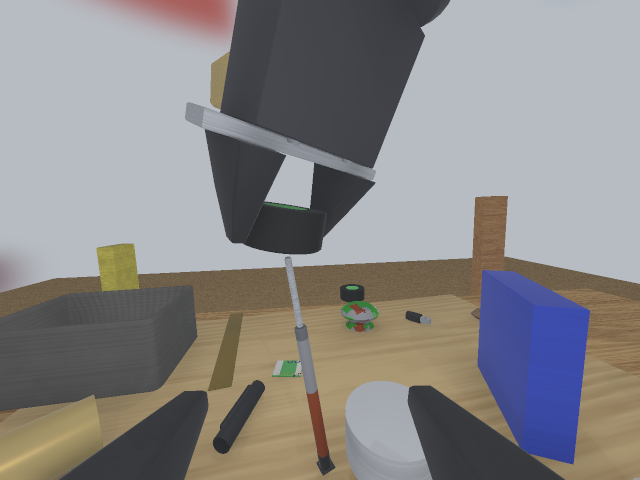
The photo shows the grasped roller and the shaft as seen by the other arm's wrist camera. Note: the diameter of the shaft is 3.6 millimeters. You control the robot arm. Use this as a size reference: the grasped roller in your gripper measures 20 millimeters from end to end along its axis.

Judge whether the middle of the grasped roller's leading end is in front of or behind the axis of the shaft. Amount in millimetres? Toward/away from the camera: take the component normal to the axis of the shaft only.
Can't tell exactly from this view: probably between 1.0 mm in front and 9.0 mm behind. A closer look or another angle would help.
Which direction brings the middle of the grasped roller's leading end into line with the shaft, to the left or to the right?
right
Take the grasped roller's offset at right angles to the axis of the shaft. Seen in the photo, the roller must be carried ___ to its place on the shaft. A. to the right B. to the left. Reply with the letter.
A
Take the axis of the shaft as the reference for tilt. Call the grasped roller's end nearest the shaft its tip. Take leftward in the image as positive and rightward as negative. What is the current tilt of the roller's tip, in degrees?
17°
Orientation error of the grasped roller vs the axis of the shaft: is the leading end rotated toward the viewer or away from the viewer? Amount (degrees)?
away, 3°
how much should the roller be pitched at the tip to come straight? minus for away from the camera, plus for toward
+3°
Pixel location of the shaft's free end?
[287, 257]
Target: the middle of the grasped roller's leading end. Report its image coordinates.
[280, 243]
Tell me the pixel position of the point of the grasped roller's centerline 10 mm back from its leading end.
[283, 224]
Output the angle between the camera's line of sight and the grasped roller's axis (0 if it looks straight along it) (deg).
77°
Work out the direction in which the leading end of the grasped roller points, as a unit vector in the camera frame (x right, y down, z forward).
[-0.16, 0.97, 0.18]
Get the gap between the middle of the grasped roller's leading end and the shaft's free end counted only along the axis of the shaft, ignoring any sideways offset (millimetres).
6.8 mm
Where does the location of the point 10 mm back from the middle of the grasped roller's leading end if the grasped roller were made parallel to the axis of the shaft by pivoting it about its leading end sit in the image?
[277, 224]
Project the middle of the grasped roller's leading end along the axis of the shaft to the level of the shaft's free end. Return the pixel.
[283, 255]
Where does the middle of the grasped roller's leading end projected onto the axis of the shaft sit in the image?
[285, 244]
